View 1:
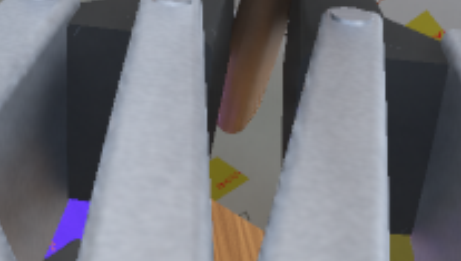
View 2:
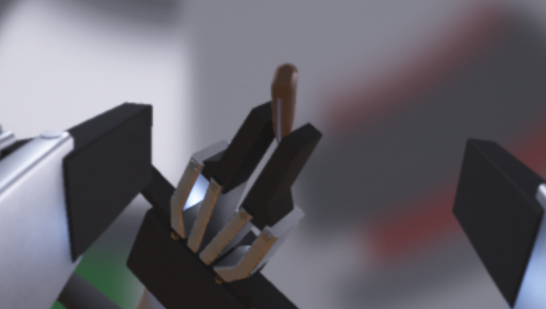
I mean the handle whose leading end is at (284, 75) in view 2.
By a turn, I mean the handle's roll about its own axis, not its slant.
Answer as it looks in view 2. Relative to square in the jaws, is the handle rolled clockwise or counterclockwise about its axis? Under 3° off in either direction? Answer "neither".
Counterclockwise
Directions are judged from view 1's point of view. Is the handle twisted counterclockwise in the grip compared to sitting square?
No
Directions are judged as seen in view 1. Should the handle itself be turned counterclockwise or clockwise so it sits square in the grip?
Counterclockwise
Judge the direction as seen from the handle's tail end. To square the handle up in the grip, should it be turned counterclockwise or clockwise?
Counterclockwise
